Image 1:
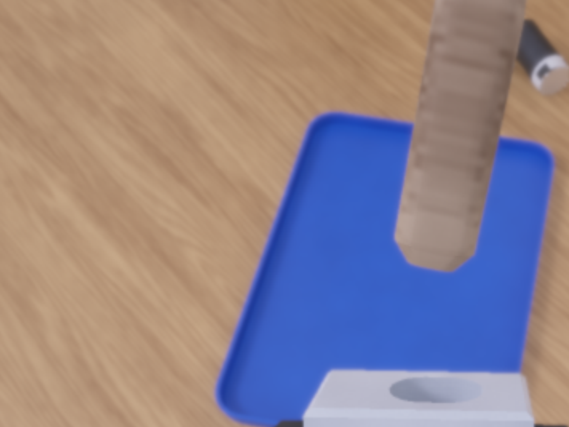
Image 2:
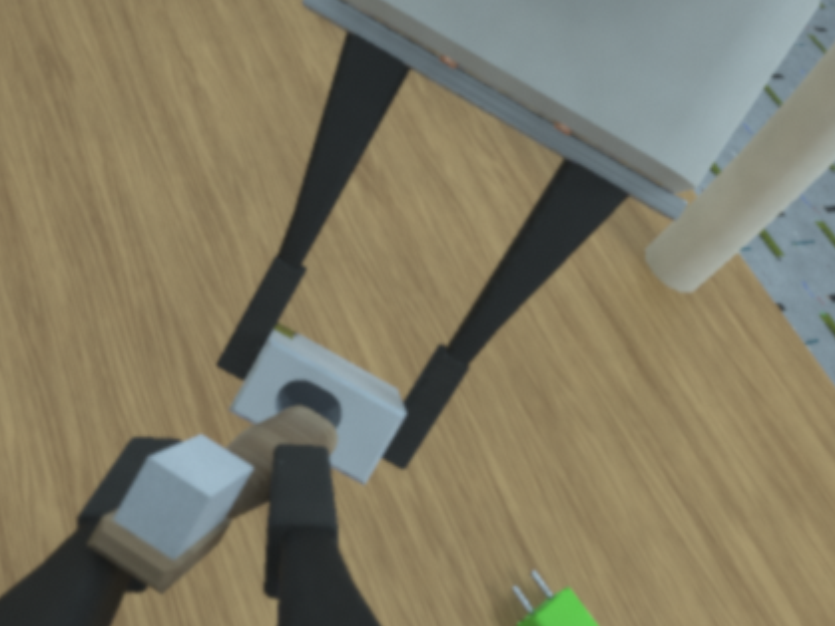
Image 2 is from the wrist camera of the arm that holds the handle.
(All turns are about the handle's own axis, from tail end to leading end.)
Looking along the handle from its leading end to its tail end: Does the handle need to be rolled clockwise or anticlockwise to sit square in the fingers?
Clockwise
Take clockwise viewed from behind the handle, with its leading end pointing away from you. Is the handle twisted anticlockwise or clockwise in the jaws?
Clockwise
